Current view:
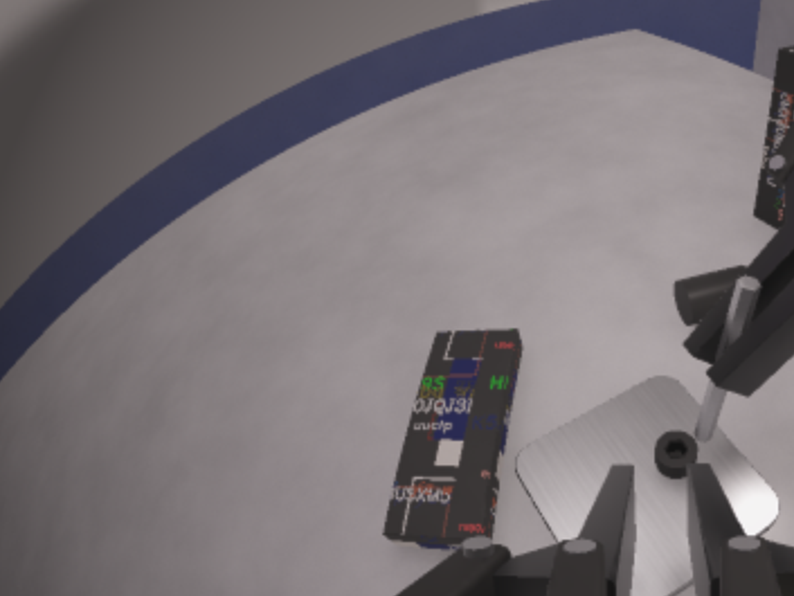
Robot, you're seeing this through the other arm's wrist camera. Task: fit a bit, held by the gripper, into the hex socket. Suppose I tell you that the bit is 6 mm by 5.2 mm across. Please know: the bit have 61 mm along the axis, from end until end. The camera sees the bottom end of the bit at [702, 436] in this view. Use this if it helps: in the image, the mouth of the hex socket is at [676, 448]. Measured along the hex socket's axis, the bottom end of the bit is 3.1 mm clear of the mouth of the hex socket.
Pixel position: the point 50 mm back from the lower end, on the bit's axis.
[739, 316]
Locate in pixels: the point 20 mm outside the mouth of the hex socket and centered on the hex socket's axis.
[678, 415]
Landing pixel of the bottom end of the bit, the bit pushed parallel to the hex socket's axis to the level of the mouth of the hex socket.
[701, 441]
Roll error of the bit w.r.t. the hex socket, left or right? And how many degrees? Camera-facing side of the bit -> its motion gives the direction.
Hard to tell from this view: probably between 34° left and 1° left. A closer look or another angle would help.
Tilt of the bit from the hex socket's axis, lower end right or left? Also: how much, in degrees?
left, 6°
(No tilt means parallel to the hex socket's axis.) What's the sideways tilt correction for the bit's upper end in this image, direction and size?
Left, 6°
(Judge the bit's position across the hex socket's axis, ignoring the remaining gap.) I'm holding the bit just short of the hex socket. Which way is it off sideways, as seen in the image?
Right.
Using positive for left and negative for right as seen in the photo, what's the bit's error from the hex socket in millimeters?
-7.9 mm
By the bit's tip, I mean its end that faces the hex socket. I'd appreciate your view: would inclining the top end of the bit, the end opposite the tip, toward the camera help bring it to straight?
Yes
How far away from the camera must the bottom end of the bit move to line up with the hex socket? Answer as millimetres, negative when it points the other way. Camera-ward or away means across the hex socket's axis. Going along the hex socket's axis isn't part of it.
-3.9
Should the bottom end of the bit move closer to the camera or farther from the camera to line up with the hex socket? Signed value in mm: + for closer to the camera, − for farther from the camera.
3.9
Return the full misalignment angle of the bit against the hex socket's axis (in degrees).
10°
